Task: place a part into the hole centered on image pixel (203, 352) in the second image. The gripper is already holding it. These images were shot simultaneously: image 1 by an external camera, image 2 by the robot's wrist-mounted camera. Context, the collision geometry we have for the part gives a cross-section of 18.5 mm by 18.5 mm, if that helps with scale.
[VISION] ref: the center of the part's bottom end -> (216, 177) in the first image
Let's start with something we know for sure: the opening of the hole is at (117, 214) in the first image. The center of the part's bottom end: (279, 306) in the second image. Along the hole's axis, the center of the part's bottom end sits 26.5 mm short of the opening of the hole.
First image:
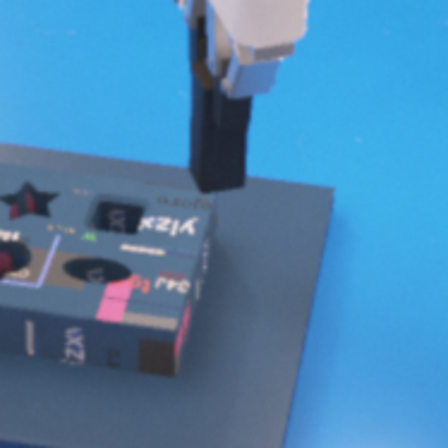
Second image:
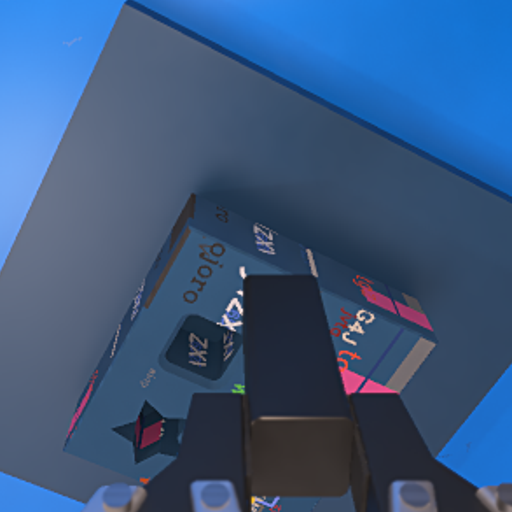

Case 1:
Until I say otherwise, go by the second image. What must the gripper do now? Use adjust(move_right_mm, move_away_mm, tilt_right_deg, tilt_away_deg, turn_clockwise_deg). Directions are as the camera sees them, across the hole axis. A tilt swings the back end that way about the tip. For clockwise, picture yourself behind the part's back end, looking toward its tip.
adjust(-21.3, 33.4, 0, 0, 27)
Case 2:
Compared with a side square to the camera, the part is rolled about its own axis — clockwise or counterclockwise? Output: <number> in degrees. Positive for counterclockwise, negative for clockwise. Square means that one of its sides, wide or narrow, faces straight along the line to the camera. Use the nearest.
-9
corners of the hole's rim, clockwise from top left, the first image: (98, 195), (146, 202), (136, 232), (87, 225)
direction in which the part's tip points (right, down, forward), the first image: [-0.04, 0.78, 0.63]
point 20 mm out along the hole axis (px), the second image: (201, 398)
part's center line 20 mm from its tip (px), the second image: (286, 357)
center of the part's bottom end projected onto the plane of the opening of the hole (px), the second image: (271, 253)
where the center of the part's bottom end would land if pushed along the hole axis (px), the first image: (214, 230)
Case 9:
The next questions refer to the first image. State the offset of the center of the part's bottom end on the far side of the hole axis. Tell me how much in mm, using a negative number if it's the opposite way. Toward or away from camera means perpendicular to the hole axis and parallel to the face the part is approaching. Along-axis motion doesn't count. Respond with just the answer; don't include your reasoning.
-9
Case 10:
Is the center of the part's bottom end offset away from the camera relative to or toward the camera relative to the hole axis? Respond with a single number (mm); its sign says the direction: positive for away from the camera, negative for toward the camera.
-9
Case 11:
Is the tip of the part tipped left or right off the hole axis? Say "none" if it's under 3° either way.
none
